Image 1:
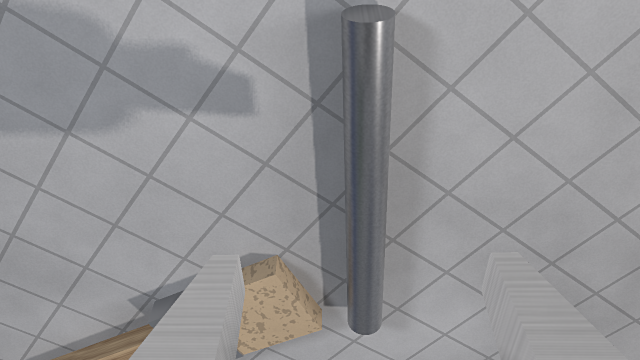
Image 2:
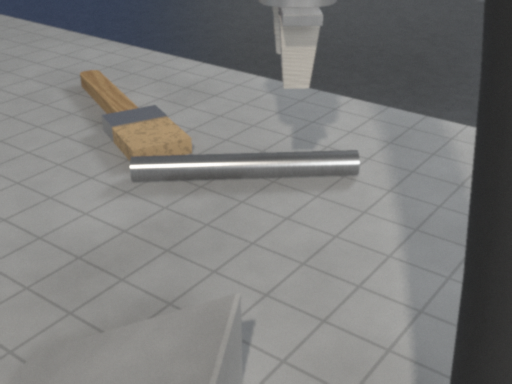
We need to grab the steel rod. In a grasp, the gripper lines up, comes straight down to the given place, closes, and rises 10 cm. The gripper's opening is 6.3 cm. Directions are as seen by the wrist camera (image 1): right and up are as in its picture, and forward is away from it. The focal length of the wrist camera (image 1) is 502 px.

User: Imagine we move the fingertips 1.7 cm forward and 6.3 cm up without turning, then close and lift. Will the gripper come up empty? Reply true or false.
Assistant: true

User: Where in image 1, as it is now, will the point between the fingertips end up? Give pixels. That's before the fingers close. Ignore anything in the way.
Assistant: (357, 45)

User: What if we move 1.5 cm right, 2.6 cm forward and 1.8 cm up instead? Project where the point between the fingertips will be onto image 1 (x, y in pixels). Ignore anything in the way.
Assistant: (405, 197)

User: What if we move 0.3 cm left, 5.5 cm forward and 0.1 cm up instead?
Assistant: (341, 241)

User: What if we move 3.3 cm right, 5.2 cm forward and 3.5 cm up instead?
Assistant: (442, 147)

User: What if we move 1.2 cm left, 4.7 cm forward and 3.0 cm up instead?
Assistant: (318, 161)
